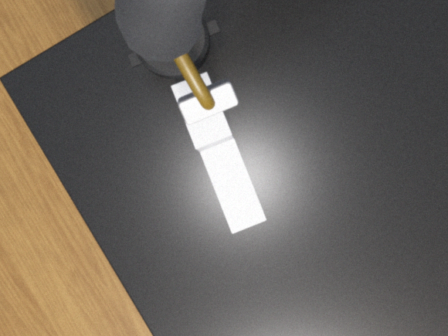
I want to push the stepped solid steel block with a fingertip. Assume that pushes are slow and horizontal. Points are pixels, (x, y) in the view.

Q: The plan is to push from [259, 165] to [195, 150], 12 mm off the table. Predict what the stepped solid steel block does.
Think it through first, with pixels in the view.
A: In the view, it goes mostly left.
The center of mass is at [210, 130].
The push's line passes below the center of mass.
Pushing left, below the center of mass, turns it clockwise.
Answer: It slides, and turns clockwise by about 30° (seen from above).
